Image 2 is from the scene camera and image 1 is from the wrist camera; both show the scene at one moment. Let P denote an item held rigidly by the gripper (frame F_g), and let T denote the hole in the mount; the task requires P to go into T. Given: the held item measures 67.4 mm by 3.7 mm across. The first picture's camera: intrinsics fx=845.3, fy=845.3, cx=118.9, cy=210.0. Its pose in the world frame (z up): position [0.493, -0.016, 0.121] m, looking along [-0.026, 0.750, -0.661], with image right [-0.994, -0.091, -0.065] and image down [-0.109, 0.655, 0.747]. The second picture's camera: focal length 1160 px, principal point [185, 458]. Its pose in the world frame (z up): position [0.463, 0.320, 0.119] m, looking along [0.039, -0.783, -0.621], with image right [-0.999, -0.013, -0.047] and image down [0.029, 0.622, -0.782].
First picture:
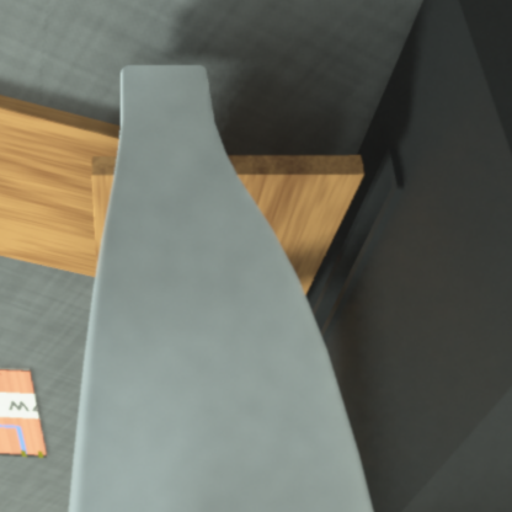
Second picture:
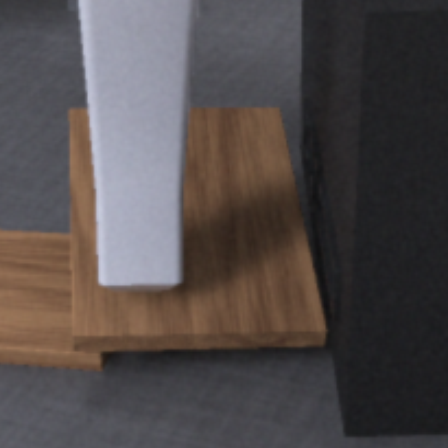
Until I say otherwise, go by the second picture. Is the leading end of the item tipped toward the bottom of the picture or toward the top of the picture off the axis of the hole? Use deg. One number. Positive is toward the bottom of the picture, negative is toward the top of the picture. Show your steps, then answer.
Leading end at [300, 216]
30 mm back along its center line: [146, 218]
If it were straight, that would be at [147, 221]
The difference has a component of 3.6 px toward the top of the picture
At about 5.27 px/mm, that's 3.6 / 5.27 = 0.7 mm
Its back end leans asin(0.7 / 30) = 1° that way, so its leading end points toward the bottom of the picture
So: 1
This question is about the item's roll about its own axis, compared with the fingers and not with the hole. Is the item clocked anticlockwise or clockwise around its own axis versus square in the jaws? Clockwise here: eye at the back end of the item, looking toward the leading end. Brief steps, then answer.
Across its leading end, its midline runs from [299, 223] to [301, 208]
Square in the fingers, that would run from [299, 225] to [301, 206]
So it's rolled about 21° clockwise
So: Clockwise
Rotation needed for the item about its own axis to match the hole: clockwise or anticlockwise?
Anticlockwise
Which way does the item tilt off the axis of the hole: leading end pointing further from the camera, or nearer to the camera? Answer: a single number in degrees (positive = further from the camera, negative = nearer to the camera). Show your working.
If it were straight, the item would be seen about 86° from end-on
It's seen about 80° from end-on
Its back end leans 86 - 80 = 6° nearer to the camera, so its leading end points further from the camera
So: 6
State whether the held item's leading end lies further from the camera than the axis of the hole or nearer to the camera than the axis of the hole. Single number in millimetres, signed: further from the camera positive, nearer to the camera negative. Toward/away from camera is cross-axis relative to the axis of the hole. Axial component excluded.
6.7
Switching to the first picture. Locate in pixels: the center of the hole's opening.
[331, 294]
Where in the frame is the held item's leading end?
[320, 255]
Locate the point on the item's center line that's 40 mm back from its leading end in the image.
[119, 256]
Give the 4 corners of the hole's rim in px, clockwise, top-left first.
[386, 161], [391, 186], [289, 394], [287, 371]
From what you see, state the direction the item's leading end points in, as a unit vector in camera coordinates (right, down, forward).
[1.00, 0.00, 0.00]
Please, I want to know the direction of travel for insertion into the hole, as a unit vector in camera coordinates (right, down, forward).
[0.99, 0.11, 0.03]
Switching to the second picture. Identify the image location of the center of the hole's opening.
[316, 195]
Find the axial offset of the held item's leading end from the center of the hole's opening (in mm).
2.7 mm
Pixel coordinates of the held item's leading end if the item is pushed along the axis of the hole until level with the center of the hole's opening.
[314, 215]
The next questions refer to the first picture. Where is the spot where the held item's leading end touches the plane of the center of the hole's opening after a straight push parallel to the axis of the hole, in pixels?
[334, 256]
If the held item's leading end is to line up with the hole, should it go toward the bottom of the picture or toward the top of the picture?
Down
